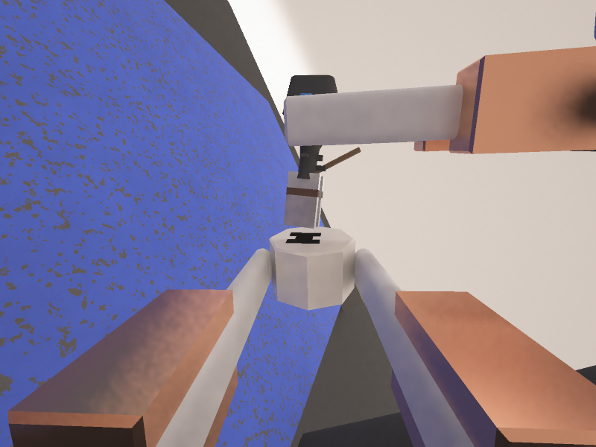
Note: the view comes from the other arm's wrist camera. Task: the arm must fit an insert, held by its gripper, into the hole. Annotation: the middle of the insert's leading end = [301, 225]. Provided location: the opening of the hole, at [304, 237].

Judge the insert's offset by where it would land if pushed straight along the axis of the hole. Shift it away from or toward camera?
Away
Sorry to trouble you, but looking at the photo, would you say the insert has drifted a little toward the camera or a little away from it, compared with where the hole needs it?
toward
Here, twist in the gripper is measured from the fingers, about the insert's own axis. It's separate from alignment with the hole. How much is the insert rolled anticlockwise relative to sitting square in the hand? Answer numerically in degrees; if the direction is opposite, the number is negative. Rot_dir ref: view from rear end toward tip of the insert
-7
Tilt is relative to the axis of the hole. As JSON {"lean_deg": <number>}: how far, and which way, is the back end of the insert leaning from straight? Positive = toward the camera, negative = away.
{"lean_deg": -12}
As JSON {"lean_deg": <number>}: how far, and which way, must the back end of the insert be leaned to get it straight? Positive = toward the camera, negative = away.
{"lean_deg": 12}
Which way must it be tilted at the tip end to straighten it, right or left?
right
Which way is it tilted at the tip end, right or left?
left
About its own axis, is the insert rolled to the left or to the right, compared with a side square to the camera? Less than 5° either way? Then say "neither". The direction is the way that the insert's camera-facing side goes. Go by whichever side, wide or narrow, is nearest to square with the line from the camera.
Left
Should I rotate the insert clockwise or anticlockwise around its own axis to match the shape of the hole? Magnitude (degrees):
6° anticlockwise
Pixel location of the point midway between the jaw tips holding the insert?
[293, 125]
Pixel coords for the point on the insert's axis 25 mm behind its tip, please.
[307, 176]
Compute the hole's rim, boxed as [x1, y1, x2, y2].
[285, 232, 321, 243]
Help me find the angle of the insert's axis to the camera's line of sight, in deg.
85
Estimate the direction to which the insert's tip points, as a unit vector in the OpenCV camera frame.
[-0.10, 0.99, 0.08]
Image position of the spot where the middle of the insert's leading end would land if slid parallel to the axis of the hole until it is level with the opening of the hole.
[302, 241]
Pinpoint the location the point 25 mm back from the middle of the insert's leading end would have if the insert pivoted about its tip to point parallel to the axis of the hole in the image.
[300, 175]
